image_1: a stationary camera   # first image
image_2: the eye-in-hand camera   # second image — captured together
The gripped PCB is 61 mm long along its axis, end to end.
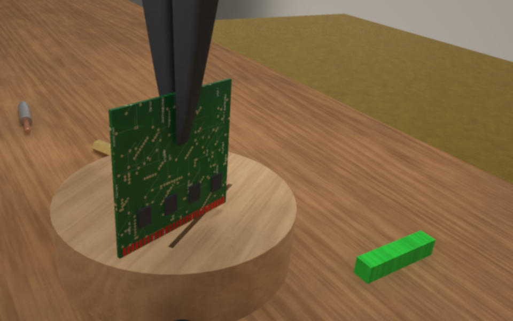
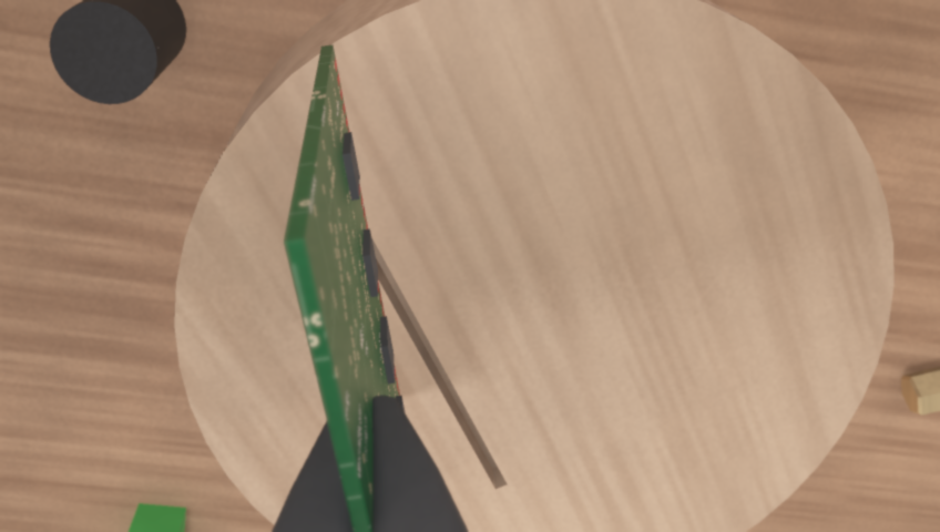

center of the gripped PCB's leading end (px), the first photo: x=177, y=227
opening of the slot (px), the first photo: x=203, y=212
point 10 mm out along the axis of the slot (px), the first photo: x=204, y=194
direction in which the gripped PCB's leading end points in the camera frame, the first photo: [-0.07, 0.90, 0.42]
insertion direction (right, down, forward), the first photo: [-0.08, 0.89, 0.45]
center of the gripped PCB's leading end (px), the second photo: x=367, y=249
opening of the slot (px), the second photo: x=428, y=354
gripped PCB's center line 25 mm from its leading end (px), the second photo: x=366, y=337
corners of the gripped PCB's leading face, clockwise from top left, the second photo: x=322, y=53, x=334, y=51, x=403, y=410, x=393, y=411
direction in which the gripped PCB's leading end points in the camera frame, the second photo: [-0.11, -0.45, 0.89]
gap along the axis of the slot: 5.6 mm
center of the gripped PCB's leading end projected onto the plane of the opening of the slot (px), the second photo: x=368, y=234
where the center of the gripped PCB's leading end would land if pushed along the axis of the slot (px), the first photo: x=177, y=237
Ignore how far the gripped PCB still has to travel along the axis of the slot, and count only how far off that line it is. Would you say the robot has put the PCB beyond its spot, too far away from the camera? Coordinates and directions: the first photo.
No
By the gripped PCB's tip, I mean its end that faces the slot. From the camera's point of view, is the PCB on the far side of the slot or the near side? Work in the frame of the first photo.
The near side
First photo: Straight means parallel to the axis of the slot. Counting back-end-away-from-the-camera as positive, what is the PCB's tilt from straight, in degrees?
2 degrees
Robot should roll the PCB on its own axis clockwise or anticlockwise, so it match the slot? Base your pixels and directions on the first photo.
anticlockwise
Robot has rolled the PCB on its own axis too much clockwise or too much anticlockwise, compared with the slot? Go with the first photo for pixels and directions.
clockwise
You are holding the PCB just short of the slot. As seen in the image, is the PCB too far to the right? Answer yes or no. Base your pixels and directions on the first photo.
No
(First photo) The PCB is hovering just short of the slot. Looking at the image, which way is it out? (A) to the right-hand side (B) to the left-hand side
B
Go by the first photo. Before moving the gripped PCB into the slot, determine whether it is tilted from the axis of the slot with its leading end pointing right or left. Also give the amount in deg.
0 degrees
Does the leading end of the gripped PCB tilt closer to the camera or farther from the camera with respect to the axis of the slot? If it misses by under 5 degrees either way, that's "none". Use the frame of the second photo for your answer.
none
